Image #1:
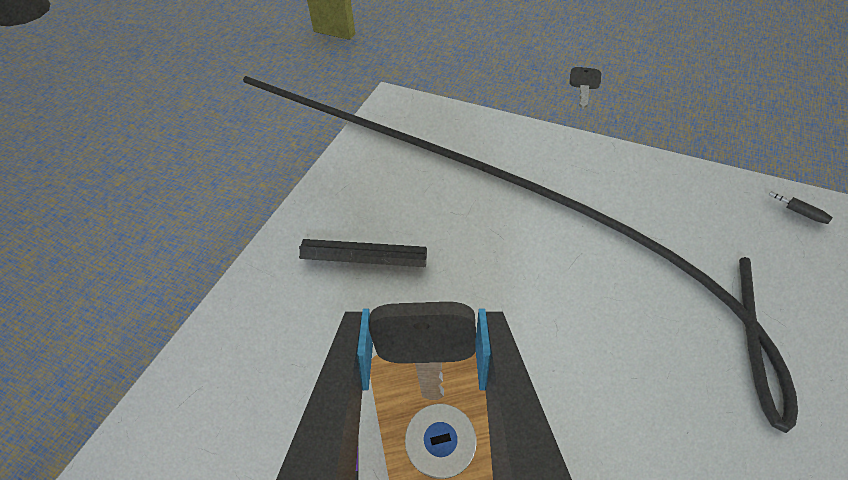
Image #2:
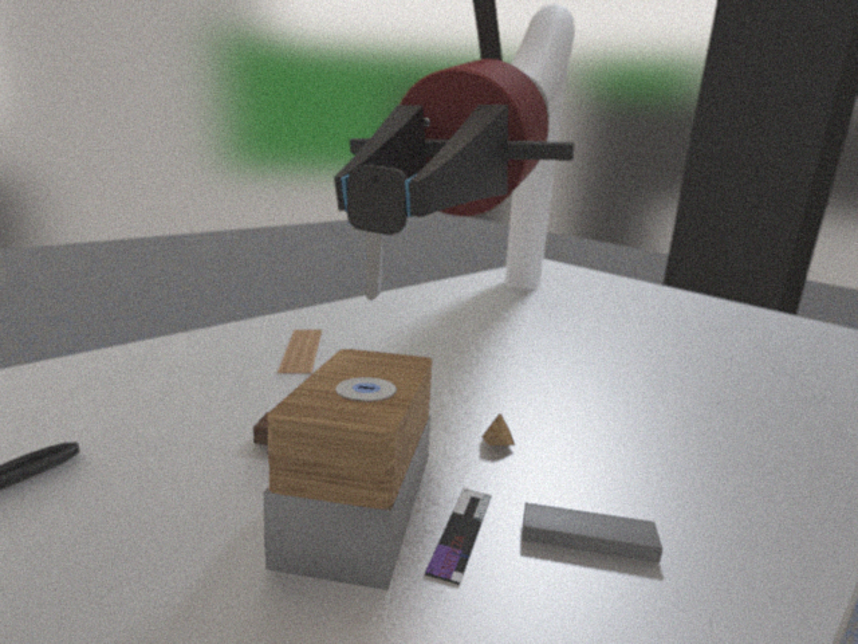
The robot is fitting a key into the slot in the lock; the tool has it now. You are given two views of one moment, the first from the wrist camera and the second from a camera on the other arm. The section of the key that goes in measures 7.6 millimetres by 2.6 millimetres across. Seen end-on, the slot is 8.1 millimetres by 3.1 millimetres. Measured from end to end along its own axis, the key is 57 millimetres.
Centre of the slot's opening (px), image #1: (440, 439)
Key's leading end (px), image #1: (434, 396)
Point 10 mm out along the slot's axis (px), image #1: (441, 433)
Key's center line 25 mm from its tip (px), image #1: (428, 364)
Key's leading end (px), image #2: (371, 299)
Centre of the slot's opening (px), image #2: (366, 387)
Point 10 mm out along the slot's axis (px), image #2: (367, 367)
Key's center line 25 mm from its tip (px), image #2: (374, 244)
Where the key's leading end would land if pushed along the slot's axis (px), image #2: (368, 391)
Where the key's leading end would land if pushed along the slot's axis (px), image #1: (433, 429)
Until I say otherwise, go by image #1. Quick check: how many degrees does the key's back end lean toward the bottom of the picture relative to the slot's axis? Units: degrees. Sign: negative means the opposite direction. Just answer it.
-3.9
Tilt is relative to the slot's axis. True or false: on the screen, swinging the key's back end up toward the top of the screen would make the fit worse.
True
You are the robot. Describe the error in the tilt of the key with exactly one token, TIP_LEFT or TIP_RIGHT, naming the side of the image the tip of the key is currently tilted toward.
TIP_RIGHT
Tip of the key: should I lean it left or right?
Left.
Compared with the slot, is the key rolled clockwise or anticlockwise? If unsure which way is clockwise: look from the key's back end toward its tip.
Clockwise
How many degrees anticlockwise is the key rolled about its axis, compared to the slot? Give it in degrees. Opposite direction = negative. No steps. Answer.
-13.3
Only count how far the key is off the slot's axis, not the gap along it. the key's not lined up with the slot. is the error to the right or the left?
to the left
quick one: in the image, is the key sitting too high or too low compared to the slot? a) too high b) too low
a
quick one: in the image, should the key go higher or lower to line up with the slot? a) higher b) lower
b
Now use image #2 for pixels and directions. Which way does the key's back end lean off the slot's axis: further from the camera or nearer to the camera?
Nearer
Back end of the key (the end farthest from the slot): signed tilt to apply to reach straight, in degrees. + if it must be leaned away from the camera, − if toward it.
5.3°
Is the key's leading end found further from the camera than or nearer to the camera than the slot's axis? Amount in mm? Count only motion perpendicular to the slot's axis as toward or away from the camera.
5 mm nearer
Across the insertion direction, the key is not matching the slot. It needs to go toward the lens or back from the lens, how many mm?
Back from the lens, 5 mm.
